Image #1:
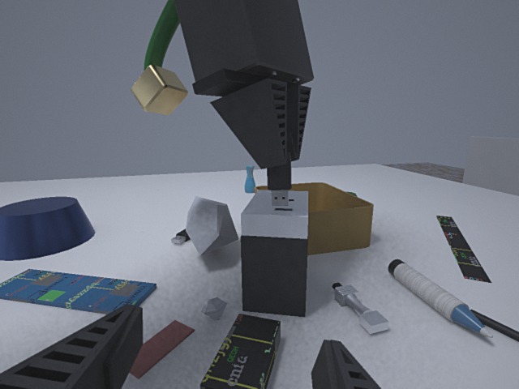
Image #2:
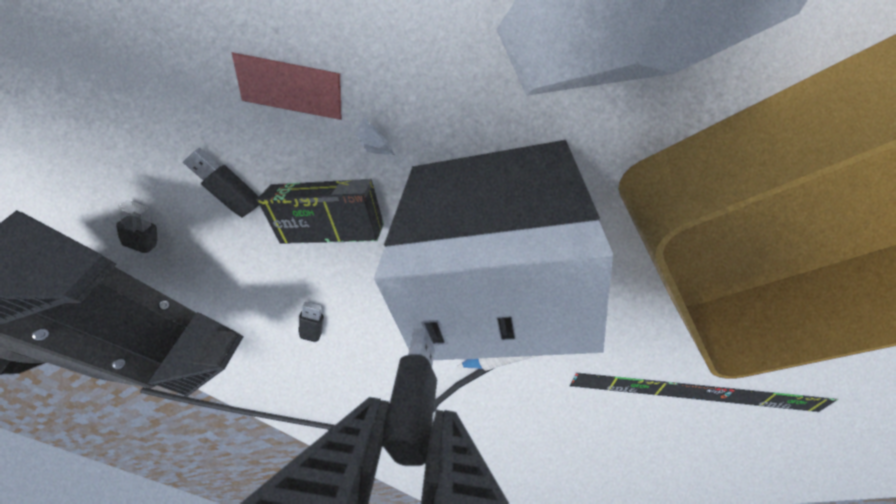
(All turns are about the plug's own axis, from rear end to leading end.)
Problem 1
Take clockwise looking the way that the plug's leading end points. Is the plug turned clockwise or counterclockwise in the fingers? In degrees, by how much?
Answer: counterclockwise, 23°
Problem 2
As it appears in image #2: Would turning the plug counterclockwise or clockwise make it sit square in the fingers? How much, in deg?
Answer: clockwise, 23°
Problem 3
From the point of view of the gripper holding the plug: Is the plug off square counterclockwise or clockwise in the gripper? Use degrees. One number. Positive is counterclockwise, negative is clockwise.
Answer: 23
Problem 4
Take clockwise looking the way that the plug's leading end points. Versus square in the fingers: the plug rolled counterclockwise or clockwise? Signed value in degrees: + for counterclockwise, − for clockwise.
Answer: 23
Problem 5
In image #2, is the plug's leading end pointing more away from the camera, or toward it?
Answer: away
